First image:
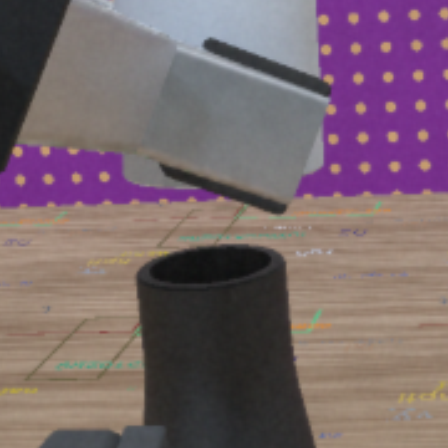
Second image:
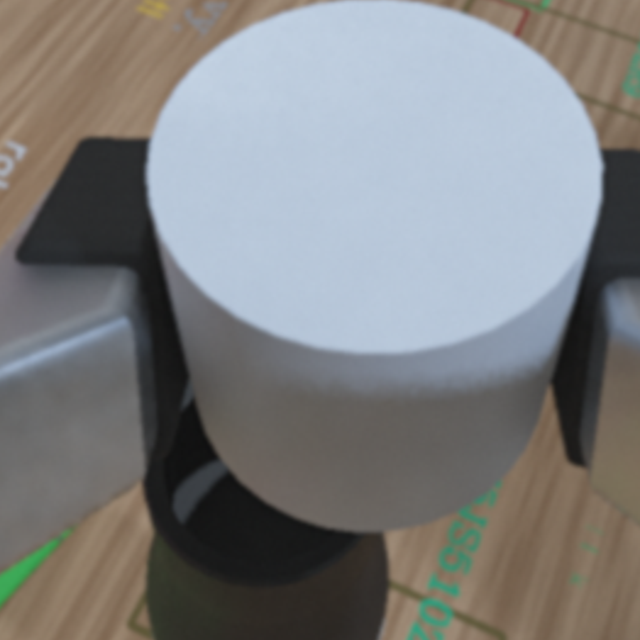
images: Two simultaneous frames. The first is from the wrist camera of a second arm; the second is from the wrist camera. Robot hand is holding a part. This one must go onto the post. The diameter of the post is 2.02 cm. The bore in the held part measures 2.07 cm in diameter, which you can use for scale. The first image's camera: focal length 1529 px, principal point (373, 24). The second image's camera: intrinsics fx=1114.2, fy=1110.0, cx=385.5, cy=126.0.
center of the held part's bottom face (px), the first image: (224, 170)
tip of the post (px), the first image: (210, 264)
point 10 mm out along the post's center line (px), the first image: (203, 192)
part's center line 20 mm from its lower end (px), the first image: (216, 15)
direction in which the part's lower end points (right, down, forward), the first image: [0.05, 1.00, 0.08]
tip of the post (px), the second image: (266, 458)
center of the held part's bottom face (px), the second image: (370, 359)
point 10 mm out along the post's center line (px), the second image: (264, 407)
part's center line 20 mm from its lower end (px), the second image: (374, 195)
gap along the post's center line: 14.5 mm
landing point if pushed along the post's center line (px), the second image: (359, 438)
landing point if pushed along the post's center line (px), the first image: (234, 278)

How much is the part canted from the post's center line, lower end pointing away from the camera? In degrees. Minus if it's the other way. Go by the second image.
-2

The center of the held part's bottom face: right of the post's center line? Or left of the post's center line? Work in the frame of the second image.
right

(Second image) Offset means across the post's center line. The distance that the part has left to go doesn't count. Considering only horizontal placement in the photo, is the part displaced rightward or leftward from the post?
It's displaced rightward.

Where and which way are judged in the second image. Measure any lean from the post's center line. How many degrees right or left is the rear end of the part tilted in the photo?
3° left.

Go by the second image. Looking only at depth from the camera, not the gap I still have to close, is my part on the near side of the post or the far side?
It's on the far side.

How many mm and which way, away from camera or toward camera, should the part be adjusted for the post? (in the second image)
2.1 mm toward the camera.
